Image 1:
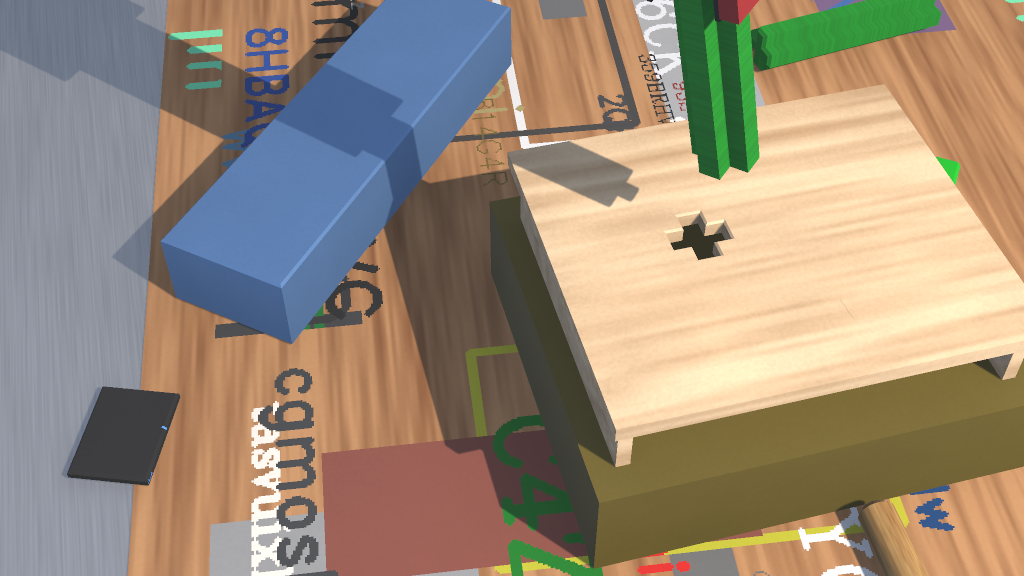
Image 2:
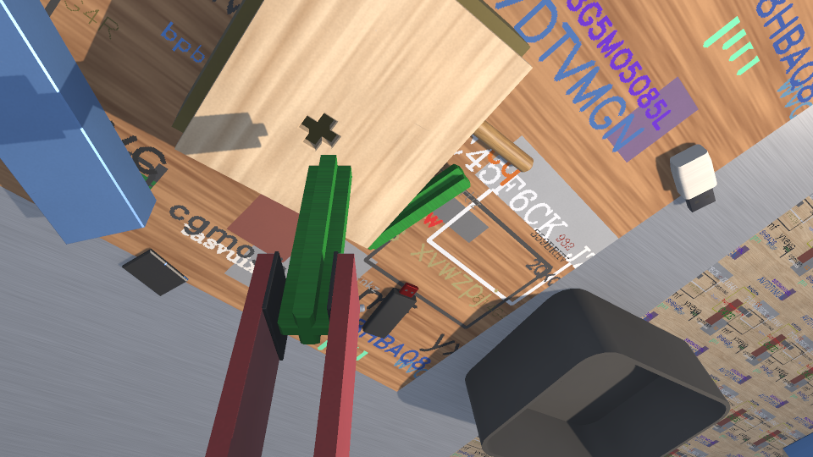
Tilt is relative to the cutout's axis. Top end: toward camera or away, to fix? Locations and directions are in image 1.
away
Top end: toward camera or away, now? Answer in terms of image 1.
toward
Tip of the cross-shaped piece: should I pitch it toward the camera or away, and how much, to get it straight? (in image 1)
Toward, 5°
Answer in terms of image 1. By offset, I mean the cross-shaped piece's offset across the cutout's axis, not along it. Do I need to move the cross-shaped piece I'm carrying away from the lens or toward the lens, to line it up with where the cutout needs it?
I need to move it away from the lens.
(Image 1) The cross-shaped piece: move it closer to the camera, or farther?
Farther
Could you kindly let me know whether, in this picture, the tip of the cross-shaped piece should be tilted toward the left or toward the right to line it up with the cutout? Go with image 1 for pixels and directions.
The tip should be tilted toward the left.
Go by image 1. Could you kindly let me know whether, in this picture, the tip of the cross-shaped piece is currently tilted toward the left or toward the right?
The tip is tilted toward the right.
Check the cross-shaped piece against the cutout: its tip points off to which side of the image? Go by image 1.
Right
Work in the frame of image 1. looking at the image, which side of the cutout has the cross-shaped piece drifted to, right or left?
right
